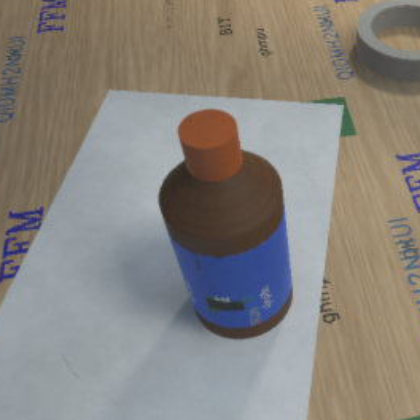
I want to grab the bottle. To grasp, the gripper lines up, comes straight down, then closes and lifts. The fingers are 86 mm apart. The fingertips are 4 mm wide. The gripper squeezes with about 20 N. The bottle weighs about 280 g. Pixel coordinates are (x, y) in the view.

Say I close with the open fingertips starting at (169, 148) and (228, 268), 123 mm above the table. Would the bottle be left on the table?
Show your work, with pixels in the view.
Way in: clear.
The fingers overlap it by 1 mm from their tips.
They meet a corner or a slope.
That's too steep for friction to hold.
Answer: Yes
